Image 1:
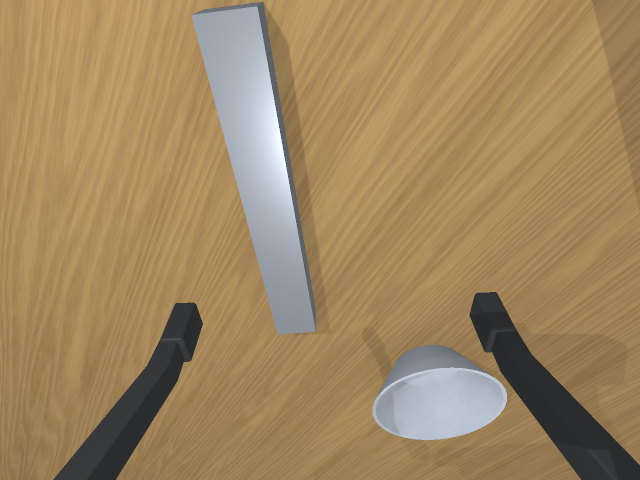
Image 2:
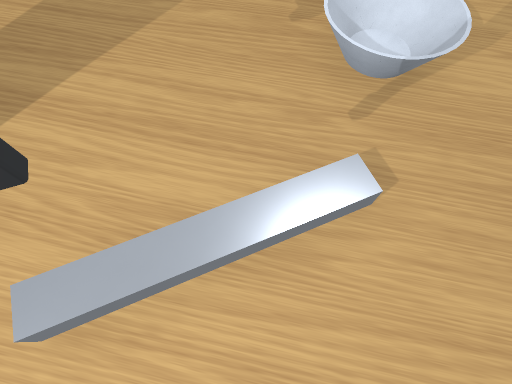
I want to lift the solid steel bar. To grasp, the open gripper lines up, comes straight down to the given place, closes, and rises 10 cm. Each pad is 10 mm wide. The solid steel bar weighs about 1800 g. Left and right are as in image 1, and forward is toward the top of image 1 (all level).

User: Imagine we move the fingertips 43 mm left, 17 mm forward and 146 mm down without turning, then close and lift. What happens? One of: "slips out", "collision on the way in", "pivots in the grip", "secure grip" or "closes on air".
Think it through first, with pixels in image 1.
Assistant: Open fingertips: (185, 130) and (342, 123)
Their height above the table: 10 mm
Way in: clear.
The fingers overlap it by 16 mm from their tips.
Width at the pads: 35 mm
Once gripped, the pads press on it head-on.
Weight: about 1800 g
Center of mass: (272, 207), 60 mm horizontally from the middle of where it's gripped
That's more twist than the pads can resist.
Answer: pivots in the grip
